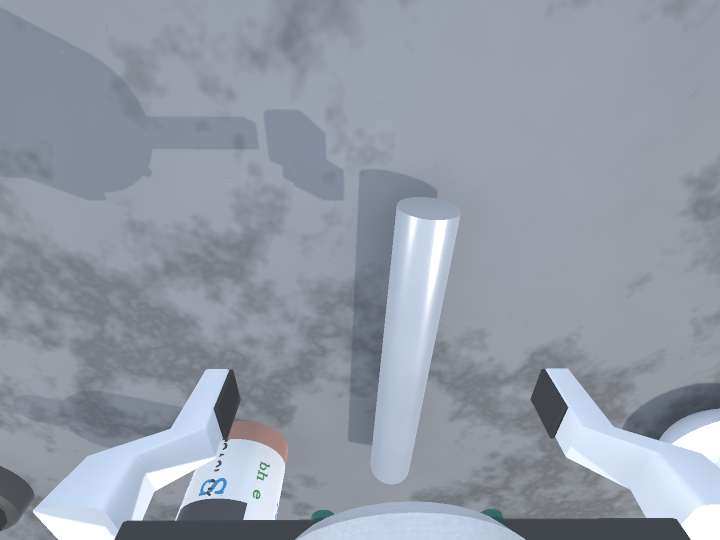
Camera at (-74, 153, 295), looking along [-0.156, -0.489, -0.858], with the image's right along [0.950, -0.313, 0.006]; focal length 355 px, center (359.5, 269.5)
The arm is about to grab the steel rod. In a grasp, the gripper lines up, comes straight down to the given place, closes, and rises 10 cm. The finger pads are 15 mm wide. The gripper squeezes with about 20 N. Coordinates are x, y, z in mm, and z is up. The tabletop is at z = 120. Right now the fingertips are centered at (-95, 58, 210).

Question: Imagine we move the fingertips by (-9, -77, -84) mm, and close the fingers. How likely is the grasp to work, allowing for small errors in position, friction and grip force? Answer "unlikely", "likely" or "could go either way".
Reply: likely

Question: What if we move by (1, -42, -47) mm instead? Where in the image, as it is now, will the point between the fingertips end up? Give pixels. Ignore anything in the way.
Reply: (404, 365)

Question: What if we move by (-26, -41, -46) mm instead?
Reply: (355, 378)
